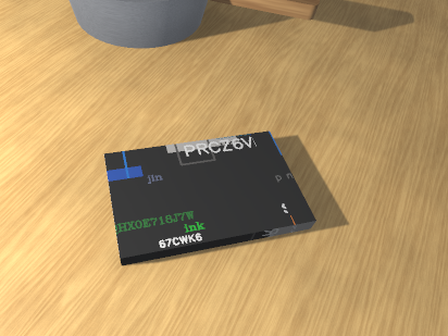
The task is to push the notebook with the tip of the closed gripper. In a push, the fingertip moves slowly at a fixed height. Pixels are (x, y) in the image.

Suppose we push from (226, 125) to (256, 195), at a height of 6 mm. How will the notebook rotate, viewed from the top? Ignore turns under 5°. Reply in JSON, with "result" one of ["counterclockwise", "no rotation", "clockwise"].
{"result": "clockwise"}
